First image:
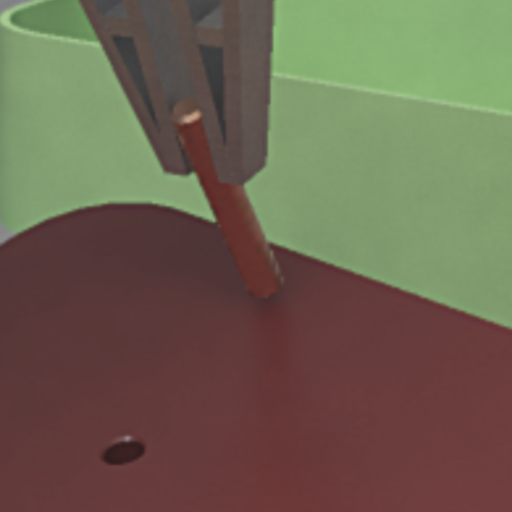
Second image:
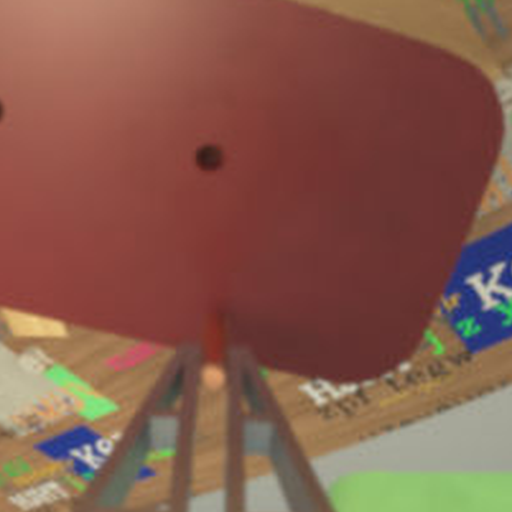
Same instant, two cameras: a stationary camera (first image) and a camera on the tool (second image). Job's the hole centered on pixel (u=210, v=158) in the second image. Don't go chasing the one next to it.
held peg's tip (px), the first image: [266, 287]
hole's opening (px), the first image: [123, 450]
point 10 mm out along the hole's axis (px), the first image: [105, 387]
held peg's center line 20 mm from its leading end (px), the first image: [219, 180]
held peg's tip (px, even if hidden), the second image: [216, 321]
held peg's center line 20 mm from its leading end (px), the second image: [214, 353]
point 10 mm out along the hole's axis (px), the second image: [208, 173]
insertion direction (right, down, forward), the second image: [0.03, -0.47, 0.88]
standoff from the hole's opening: 1.7 mm
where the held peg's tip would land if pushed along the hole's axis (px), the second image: [216, 317]
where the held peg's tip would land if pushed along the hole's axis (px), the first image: [268, 298]

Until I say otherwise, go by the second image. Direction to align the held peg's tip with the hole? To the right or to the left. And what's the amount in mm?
3.5 mm left

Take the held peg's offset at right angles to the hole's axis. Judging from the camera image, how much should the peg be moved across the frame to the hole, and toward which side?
3.5 mm toward the left

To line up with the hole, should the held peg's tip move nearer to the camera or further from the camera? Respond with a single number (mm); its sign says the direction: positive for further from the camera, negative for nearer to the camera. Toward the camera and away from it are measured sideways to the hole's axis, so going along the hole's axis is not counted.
-36.0

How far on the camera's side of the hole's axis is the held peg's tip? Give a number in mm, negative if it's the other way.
-36.0

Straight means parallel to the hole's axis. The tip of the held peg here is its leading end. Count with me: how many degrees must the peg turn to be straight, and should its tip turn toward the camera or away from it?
12 degrees, toward the camera.

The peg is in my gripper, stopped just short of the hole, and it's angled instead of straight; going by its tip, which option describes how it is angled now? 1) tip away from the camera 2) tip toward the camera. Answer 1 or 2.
1
